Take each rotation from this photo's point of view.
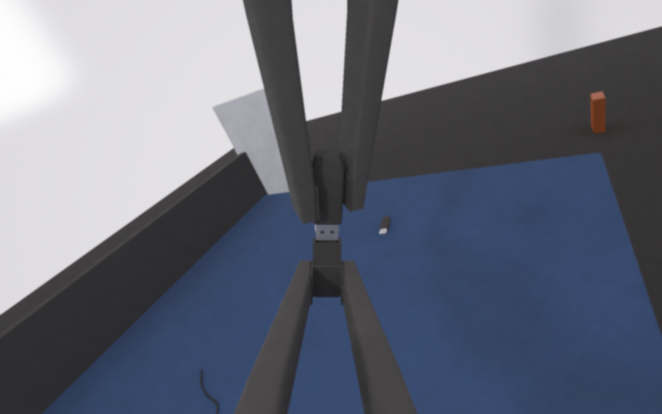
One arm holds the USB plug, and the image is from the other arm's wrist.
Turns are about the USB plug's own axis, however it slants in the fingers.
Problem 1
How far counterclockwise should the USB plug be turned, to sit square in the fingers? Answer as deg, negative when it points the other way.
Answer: 23
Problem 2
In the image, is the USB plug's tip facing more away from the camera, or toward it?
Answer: away
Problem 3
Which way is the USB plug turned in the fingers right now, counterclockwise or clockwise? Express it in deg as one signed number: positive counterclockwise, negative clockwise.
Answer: -23
